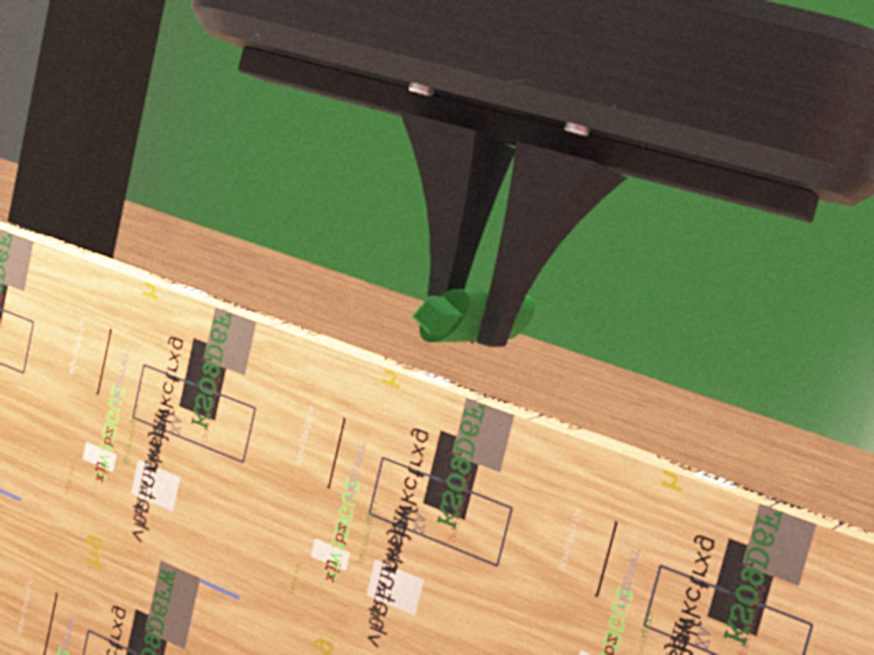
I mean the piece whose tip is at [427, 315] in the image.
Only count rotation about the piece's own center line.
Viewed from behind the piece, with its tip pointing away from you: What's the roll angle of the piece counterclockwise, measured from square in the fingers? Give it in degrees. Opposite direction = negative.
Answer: +27
